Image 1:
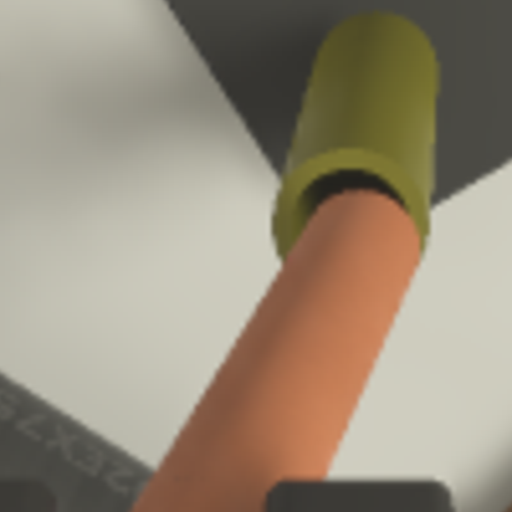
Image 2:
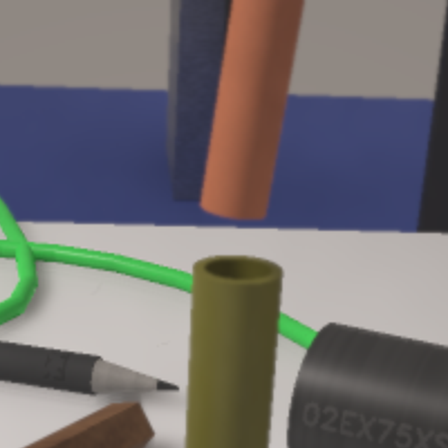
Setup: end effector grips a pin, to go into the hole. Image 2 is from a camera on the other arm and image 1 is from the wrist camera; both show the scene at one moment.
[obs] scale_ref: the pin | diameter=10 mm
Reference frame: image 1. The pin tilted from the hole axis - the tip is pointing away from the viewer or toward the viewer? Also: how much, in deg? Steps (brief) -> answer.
Tip at [362, 248]
50 mm back along its center line: [241, 477]
If it were straight, that would be at [329, 471]
The difference has a component of 21.1 px away from the viewer
At about 14.31 px/mm, that's 21.1 / 14.31 = 1.5 mm
Its rear end leans asin(1.5 / 50) = 2° that way, so its tip points toward the viewer
Answer: toward, 2 degrees

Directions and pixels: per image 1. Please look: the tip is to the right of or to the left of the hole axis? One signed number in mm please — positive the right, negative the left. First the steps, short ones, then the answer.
Tip at [362, 248], hole at [350, 226]
Gap along the axis ≈ 9.4 mm
Pushed straight in, it lands at [366, 217]
Its miss has a component of 14.8 px to the right
Scale that way ≈ 11.28 px/mm
Offset = 14.8 / 11.28 = 1.3 mm
Answer: 1.3

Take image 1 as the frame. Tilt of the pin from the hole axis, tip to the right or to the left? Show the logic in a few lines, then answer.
Tip at [362, 248]
50 mm back along its center line: [241, 477]
If it were straight, that would be at [329, 471]
The difference has a component of 85.3 px to the left
At about 15.5 px/mm, that's 85.3 / 15.5 = 5.5 mm
Its rear end leans asin(5.5 / 50) = 6° that way, so its tip points to the right
Answer: right

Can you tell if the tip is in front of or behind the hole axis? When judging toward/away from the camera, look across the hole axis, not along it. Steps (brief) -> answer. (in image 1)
Image 1: tip at [362, 248], hole at [350, 226]
Image 2: tip at [233, 210], hole at [238, 268]
Let g be the gap along the axis, d the offset away from image 1's camera, and s the offset to the right in image 1
s ≈ 1.3 mm
In image 1 it looks 1.6 mm out along the axis: 0.28 g + 0.96 d - 0.01 s = 1.6
In image 2 it looks 8.6 mm out along the axis: 0.95 g + 0.31 d - 0.01 s = 8.6
Solving: g = 9.4 mm, d = -1.1 mm
Answer: in front
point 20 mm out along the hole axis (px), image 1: [338, 295]
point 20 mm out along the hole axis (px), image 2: [246, 137]
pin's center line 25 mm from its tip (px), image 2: [263, 35]
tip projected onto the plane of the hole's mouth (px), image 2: [229, 270]

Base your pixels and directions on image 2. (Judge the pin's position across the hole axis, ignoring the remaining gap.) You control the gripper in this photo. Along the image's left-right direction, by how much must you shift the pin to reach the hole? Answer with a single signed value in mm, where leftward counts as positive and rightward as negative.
-1.3 mm
